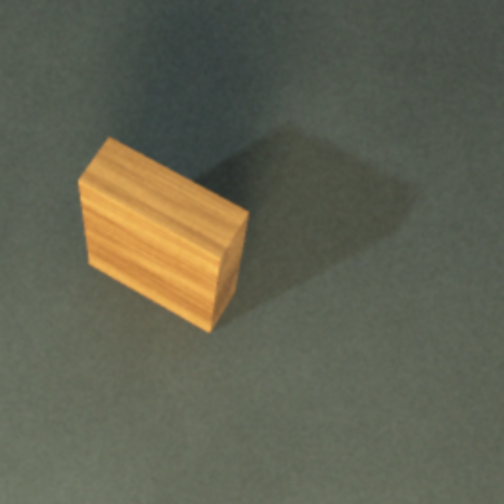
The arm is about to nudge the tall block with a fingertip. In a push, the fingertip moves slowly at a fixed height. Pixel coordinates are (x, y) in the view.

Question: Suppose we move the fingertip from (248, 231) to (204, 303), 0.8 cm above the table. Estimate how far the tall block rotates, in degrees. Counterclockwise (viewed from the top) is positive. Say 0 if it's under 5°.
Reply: -26
